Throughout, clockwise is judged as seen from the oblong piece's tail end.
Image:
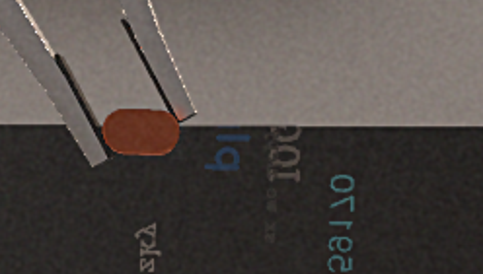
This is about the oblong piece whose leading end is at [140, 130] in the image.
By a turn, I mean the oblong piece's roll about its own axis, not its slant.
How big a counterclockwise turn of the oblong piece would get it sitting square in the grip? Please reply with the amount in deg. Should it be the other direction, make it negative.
-30
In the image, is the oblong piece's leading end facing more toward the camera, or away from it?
Toward
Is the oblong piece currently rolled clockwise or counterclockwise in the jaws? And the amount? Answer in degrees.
Counterclockwise, 30°
